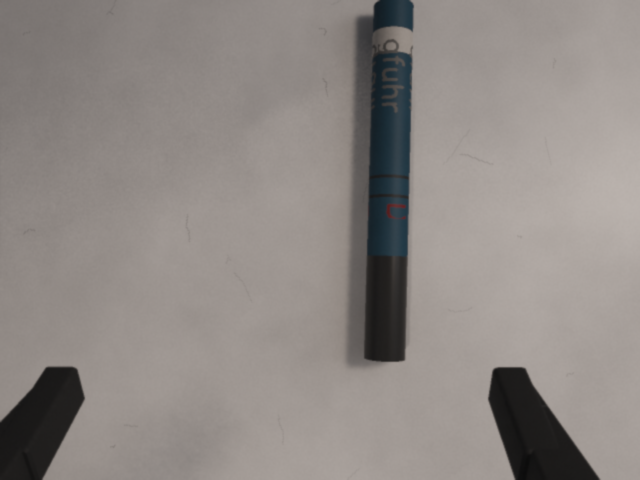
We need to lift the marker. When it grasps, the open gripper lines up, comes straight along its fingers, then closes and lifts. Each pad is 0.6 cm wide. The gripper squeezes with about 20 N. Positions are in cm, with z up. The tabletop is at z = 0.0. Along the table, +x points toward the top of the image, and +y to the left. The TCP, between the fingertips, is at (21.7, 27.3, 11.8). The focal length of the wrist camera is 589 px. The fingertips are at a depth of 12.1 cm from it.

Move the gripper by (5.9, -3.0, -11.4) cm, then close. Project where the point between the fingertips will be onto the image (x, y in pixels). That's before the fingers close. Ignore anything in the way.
(381, 179)

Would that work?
Yes

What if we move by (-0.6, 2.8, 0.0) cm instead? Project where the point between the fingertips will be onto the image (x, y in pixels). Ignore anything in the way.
(149, 414)

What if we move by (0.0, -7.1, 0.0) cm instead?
(630, 384)
